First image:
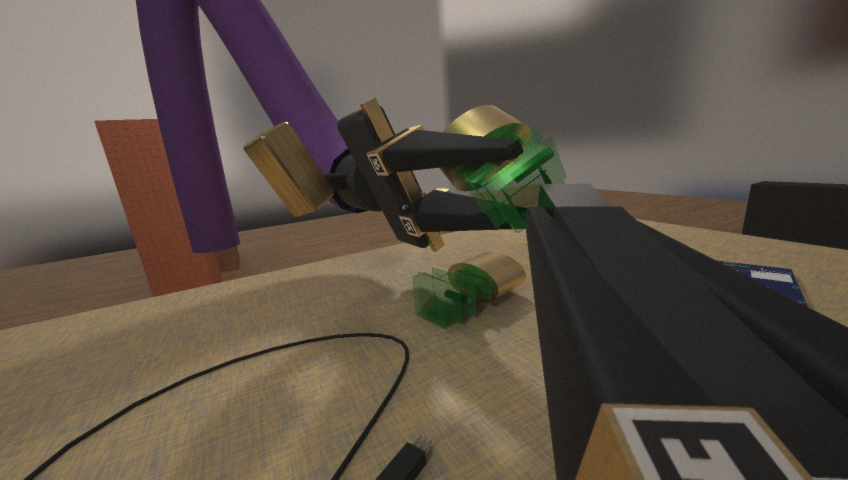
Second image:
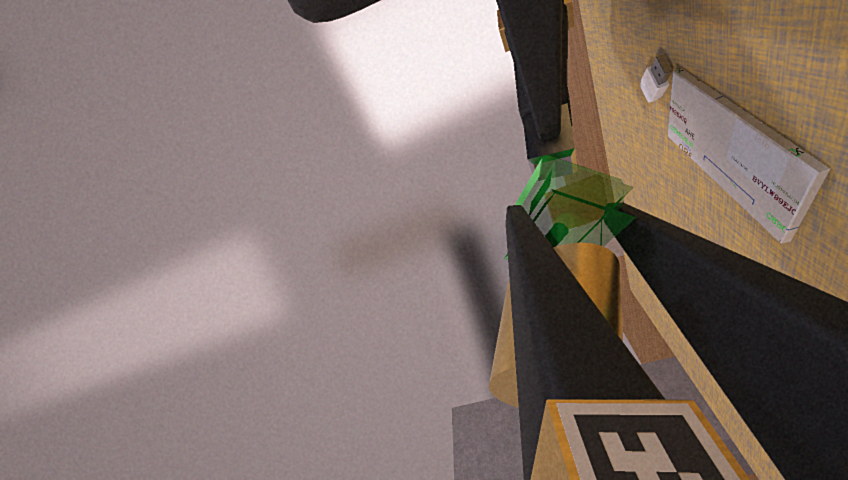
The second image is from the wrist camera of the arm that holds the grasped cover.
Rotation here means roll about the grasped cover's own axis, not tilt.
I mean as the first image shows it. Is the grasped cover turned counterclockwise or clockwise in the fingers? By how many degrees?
12.9° counterclockwise
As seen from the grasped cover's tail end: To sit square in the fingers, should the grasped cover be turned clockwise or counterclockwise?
Counterclockwise
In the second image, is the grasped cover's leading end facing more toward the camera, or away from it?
Away
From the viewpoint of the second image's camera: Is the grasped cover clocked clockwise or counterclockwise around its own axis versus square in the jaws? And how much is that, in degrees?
12.9° clockwise
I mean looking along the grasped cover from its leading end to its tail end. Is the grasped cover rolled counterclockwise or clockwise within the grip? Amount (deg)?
12.9° counterclockwise
